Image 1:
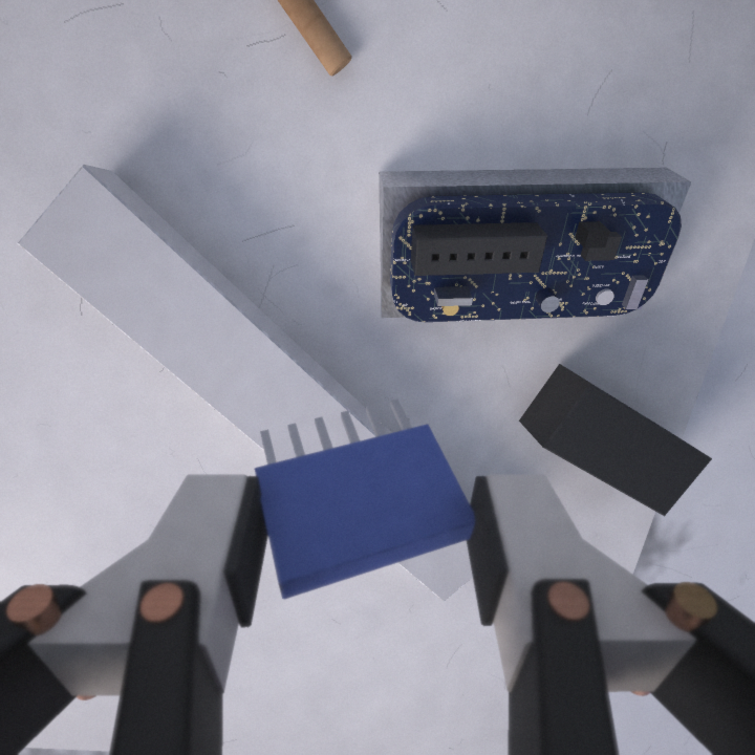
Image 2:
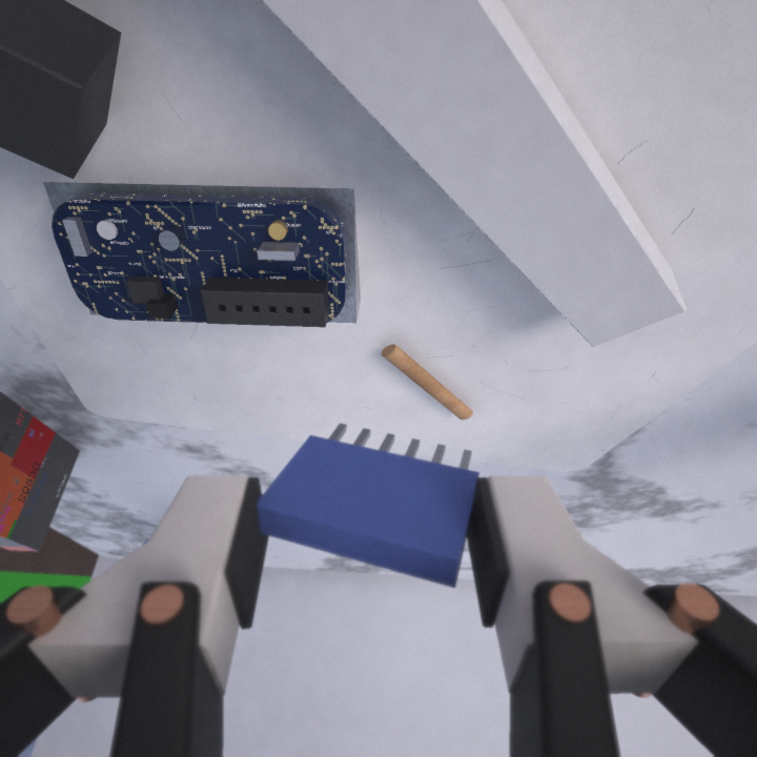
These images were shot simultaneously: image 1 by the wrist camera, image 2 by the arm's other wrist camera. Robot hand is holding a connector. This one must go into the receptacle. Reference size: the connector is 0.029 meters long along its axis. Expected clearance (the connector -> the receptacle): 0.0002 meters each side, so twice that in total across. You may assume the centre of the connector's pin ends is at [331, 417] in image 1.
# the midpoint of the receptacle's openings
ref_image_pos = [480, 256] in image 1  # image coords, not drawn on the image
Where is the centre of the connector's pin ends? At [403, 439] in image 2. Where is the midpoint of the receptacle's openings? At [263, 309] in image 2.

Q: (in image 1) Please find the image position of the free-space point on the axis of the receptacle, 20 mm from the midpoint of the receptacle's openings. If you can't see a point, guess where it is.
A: [499, 292]

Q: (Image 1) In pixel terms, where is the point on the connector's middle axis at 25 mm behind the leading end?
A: [373, 535]

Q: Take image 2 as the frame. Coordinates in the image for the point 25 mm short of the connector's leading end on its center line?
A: [361, 525]

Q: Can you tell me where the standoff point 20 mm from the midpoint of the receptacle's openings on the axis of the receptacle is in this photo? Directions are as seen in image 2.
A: [245, 344]

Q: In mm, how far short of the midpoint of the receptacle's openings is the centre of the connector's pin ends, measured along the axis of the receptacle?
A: 59.1 mm

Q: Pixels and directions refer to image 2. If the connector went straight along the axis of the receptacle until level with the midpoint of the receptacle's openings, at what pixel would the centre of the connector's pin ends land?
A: [405, 303]

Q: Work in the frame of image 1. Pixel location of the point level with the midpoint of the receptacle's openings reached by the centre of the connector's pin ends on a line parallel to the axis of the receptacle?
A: [330, 272]

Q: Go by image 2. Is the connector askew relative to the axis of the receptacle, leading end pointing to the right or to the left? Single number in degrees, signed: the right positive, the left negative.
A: +17

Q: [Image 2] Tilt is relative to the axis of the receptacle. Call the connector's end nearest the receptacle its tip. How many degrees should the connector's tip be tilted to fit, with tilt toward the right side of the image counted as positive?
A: -17°

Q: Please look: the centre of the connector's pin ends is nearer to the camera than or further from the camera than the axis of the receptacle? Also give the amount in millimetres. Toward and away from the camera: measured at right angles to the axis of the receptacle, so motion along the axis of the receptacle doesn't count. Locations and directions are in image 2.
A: nearer, 14.9 mm

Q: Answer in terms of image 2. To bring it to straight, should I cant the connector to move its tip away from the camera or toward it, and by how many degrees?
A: Tip toward the camera, 4°

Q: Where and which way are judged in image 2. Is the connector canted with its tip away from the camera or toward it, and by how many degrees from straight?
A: Tip away from the camera, 4°

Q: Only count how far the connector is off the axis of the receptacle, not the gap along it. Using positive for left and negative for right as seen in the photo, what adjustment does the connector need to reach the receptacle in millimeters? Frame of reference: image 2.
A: +39.8 mm

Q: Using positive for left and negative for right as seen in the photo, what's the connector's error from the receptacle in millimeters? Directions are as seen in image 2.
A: -39.8 mm
